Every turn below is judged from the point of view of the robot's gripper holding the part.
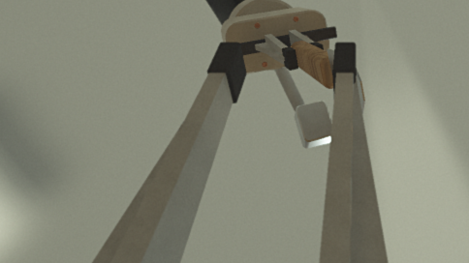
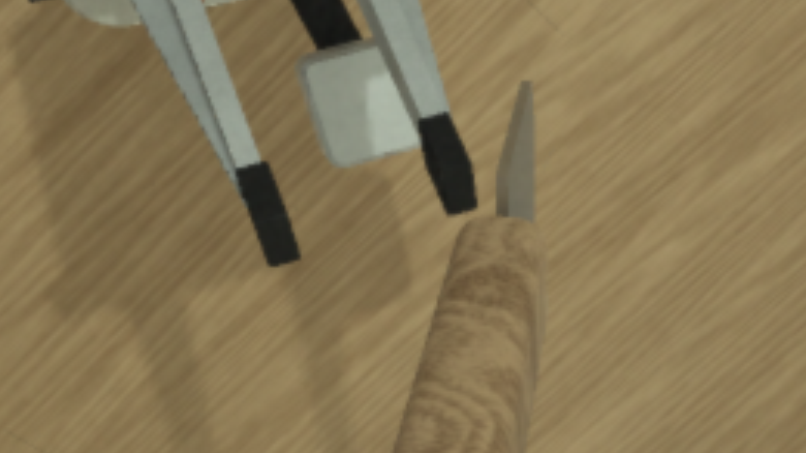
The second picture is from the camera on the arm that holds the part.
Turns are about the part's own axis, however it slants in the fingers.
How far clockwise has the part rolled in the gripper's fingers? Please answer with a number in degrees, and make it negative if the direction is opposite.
2.9
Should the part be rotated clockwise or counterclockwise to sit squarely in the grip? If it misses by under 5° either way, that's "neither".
neither
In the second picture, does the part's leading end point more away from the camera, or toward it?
Away
